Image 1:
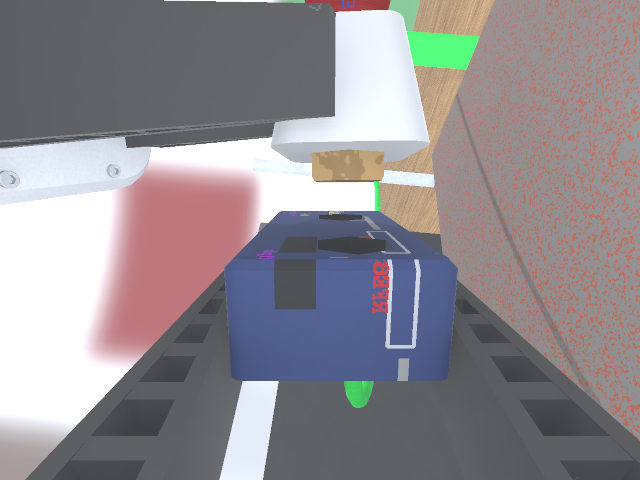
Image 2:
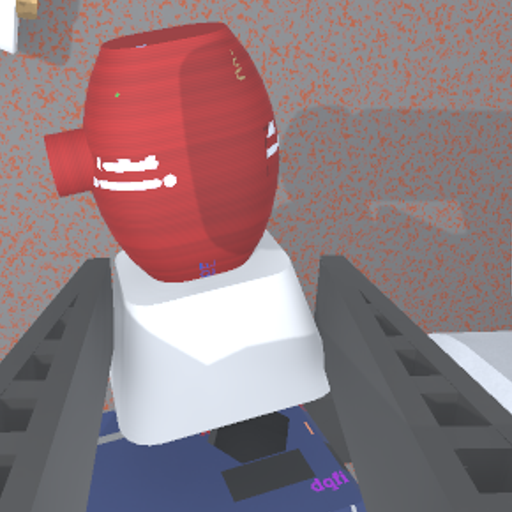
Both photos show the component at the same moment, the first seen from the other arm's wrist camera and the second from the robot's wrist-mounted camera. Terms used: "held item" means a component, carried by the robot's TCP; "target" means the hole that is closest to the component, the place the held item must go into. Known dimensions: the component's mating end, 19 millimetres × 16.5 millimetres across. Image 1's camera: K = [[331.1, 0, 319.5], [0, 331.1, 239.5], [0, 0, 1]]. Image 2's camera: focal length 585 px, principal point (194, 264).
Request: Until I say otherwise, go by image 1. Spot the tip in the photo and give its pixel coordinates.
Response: (347, 181)
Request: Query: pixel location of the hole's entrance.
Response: (353, 244)
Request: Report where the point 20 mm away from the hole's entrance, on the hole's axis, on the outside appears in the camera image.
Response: (355, 156)
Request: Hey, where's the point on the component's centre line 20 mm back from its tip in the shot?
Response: (347, 95)
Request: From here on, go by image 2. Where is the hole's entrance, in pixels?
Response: (249, 429)
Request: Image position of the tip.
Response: (219, 390)
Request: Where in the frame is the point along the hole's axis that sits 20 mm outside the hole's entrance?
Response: (245, 357)
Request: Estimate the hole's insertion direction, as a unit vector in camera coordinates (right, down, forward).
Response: [0.08, 0.88, 0.48]
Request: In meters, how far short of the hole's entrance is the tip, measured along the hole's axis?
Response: 0.014 m
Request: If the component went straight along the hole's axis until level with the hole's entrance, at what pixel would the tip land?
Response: (222, 441)
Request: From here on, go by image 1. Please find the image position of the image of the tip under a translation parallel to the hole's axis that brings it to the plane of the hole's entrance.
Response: (346, 238)
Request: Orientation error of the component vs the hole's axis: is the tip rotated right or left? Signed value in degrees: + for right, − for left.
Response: 0.9
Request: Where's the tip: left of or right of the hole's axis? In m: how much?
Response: 0.002 m left
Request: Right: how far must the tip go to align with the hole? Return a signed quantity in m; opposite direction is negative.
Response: 0.002
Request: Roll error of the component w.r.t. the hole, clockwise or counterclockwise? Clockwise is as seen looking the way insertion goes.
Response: clockwise
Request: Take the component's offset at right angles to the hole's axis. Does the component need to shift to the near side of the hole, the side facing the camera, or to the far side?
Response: near
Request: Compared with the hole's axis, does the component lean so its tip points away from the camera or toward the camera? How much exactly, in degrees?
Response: 3.8° toward
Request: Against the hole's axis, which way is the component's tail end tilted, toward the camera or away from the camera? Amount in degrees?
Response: 3.8° away
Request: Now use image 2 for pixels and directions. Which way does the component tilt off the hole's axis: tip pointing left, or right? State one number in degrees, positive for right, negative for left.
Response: 3.5
